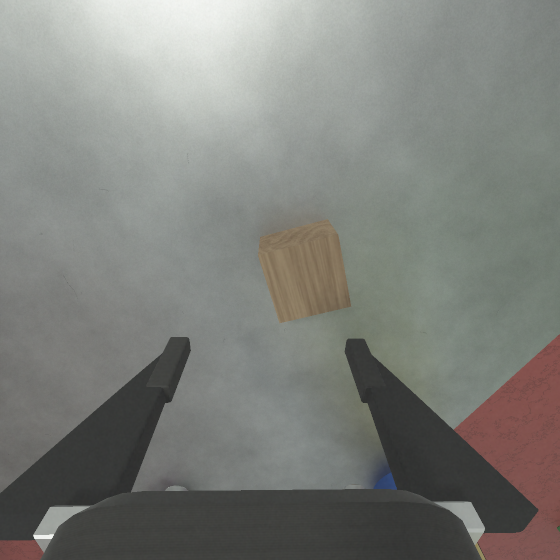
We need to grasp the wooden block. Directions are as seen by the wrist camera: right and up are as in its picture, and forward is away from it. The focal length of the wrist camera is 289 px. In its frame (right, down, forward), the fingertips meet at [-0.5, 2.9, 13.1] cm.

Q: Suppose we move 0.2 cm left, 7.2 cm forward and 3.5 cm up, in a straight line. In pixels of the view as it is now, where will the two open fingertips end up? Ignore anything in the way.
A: [219, 270] and [319, 272]

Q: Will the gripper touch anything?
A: Yes
